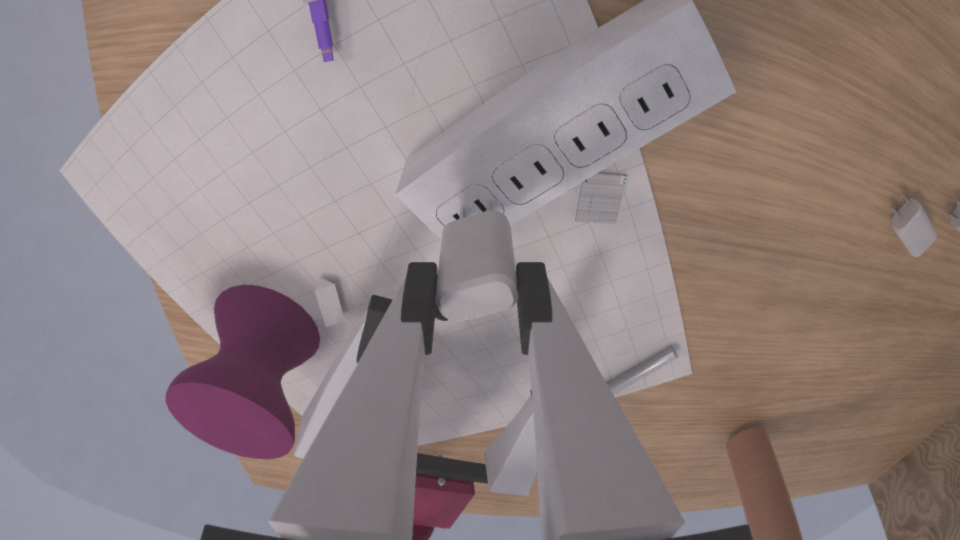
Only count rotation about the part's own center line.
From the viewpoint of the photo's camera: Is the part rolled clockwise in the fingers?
No
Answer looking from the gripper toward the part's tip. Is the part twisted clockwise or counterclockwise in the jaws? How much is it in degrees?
18° counterclockwise
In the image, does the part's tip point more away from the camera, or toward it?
Away
